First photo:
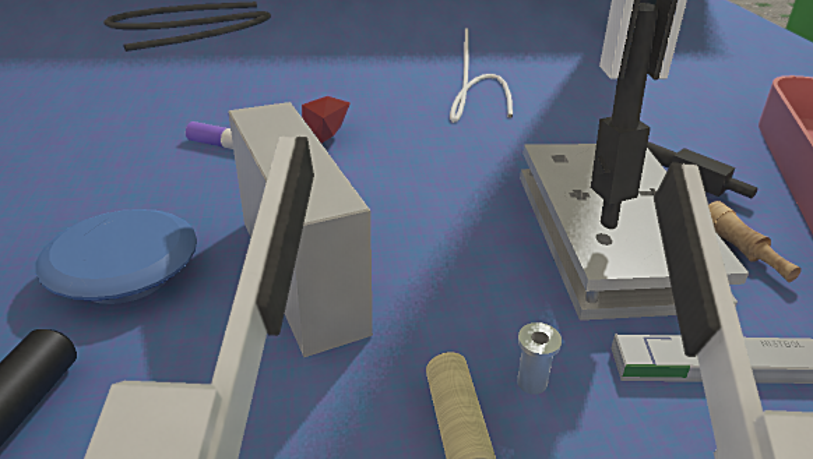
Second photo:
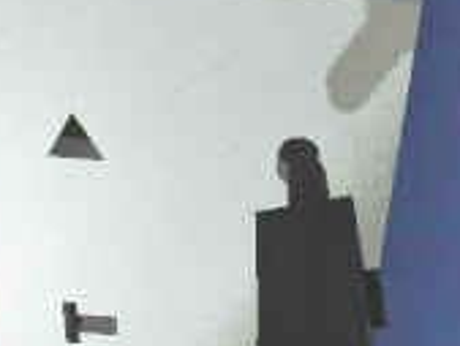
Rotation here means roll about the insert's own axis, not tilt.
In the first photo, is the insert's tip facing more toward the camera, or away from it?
away
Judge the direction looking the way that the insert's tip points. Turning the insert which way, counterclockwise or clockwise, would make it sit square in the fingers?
clockwise
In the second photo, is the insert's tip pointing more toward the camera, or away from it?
away
